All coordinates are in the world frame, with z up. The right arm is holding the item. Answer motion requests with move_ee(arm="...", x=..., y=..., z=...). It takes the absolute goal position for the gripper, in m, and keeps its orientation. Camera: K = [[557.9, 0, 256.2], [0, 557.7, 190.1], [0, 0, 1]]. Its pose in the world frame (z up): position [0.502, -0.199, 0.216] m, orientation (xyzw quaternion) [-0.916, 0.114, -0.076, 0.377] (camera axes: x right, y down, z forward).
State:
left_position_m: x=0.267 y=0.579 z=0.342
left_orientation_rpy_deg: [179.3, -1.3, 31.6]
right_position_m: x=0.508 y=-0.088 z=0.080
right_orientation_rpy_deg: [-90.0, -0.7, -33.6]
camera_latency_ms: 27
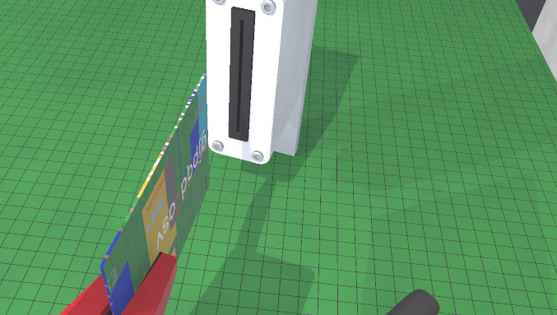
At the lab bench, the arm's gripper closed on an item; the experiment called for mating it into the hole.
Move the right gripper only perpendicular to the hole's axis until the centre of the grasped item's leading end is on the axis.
move_ee(arm="right", x=0.510, y=-0.089, z=0.085)
